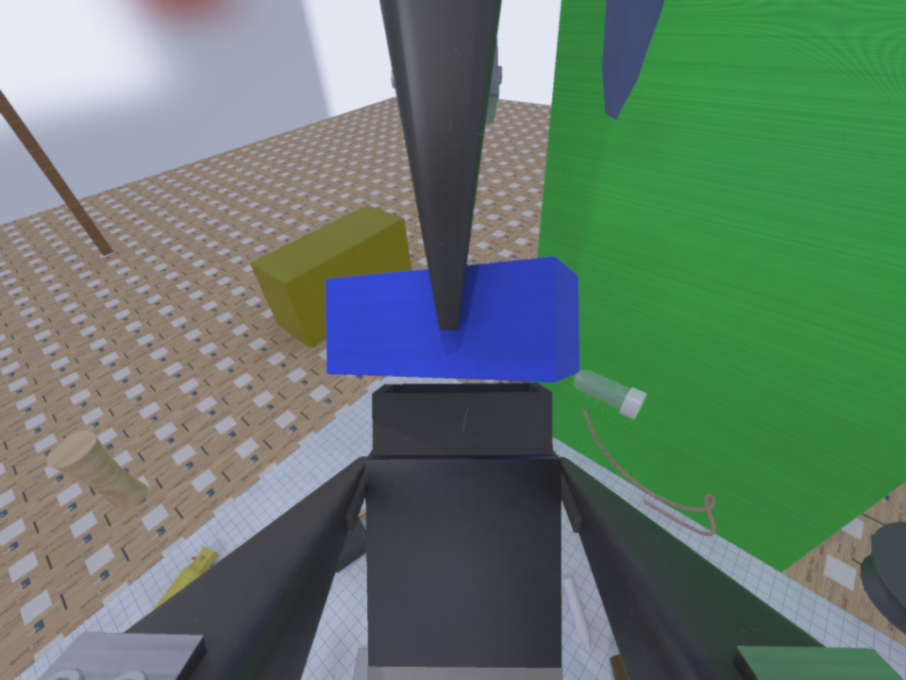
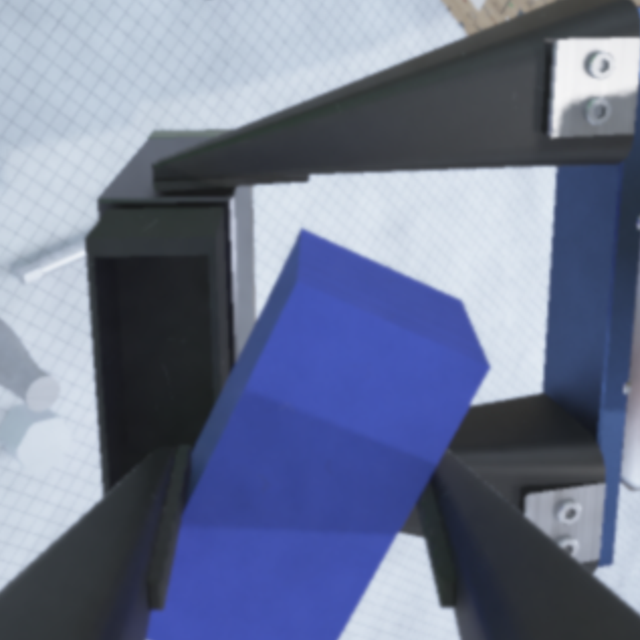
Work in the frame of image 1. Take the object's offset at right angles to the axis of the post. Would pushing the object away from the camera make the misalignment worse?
No
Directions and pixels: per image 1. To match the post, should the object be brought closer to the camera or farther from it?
Farther
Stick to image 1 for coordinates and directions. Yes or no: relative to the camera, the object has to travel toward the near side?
No
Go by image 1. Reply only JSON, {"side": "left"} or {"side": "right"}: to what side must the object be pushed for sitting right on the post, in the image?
{"side": "right"}
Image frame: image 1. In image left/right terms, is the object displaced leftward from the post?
Yes
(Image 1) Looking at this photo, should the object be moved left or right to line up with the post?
It should be moved right.
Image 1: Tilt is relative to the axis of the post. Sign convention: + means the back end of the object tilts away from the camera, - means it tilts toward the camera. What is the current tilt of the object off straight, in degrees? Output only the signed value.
+1.8
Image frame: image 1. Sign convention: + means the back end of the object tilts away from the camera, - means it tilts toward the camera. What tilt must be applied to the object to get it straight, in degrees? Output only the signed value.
-1.8
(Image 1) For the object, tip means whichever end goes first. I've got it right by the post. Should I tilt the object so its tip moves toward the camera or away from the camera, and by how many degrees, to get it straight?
Tip away from the camera, 1.8°
